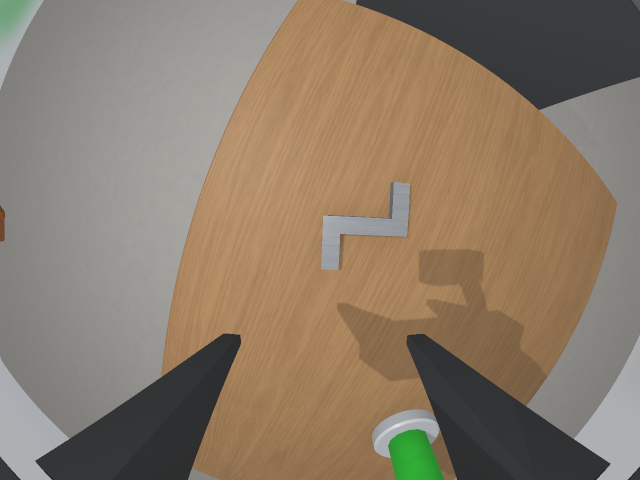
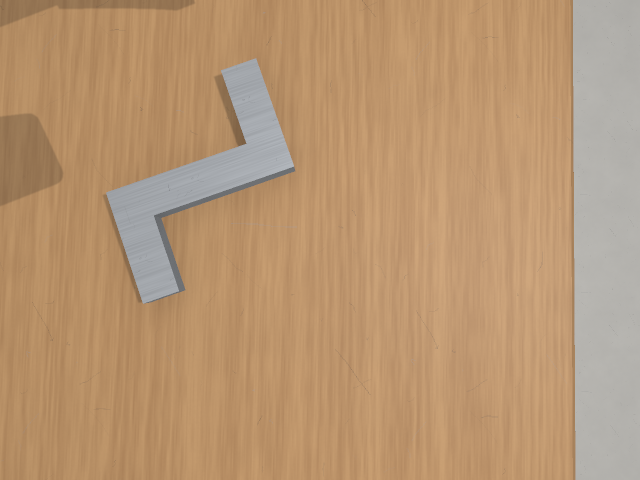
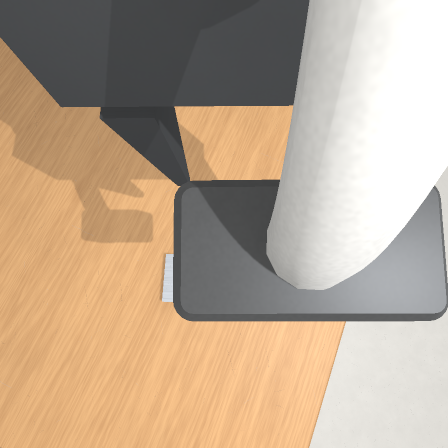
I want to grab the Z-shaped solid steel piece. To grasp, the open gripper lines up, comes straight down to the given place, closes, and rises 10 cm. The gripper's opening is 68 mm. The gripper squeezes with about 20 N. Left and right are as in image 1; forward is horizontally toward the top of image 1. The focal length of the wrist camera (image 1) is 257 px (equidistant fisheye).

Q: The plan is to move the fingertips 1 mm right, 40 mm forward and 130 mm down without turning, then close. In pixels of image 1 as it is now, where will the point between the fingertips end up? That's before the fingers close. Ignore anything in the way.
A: (325, 217)

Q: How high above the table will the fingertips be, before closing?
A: 8 mm

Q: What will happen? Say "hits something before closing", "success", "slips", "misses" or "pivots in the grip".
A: hits something before closing

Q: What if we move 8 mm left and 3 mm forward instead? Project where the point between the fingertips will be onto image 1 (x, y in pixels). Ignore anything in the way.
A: (303, 336)

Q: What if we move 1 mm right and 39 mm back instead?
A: (324, 408)

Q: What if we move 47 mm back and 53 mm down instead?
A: (323, 360)

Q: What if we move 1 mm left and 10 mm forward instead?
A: (321, 319)
